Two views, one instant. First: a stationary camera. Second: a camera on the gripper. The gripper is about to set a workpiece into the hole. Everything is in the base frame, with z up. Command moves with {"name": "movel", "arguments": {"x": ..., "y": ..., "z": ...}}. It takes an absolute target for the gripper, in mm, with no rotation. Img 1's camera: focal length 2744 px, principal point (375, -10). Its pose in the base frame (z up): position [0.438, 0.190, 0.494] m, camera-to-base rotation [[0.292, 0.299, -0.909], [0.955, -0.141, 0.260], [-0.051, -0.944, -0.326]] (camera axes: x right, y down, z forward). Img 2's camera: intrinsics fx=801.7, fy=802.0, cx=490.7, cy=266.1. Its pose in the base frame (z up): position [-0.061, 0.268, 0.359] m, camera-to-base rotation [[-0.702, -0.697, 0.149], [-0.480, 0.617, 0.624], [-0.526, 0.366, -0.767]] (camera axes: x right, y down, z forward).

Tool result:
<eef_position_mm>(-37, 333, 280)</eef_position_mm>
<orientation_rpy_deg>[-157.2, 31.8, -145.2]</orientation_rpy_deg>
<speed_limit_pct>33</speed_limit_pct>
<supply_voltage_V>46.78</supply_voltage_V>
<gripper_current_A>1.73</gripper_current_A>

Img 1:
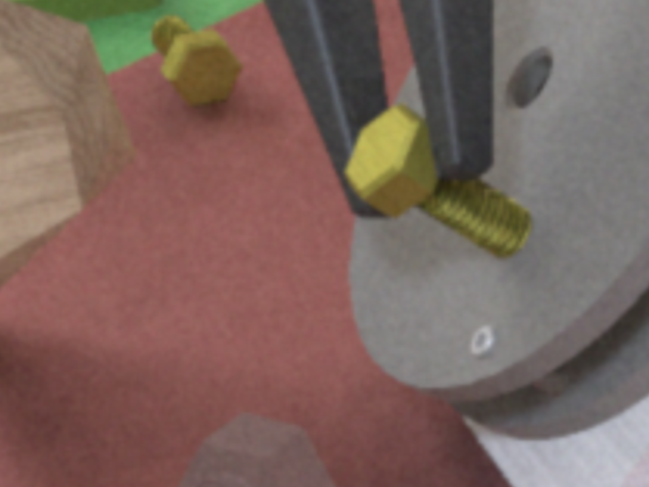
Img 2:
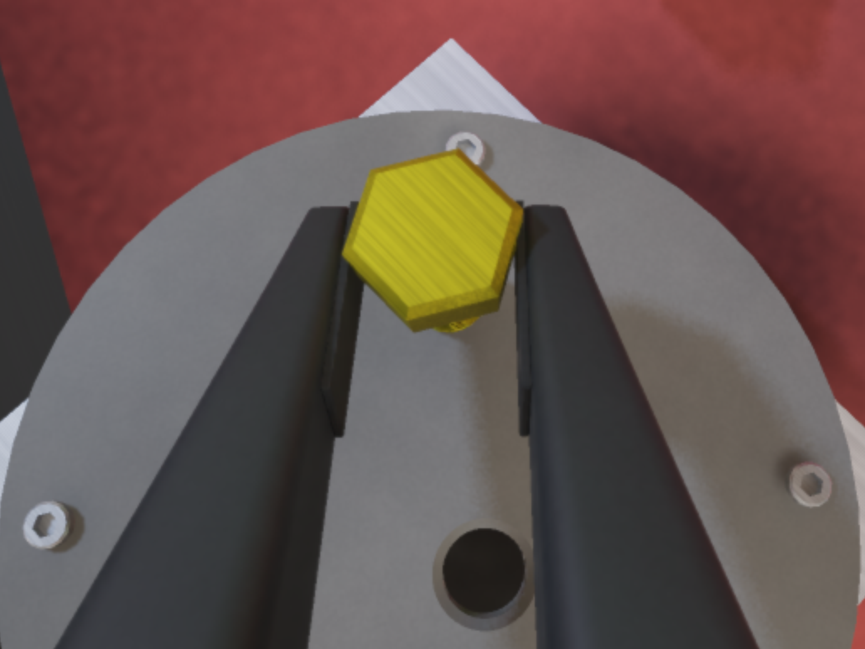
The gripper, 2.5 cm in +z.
{"name": "movel", "arguments": {"x": -37, "y": 333, "z": 305}}

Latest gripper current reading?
1.73 A
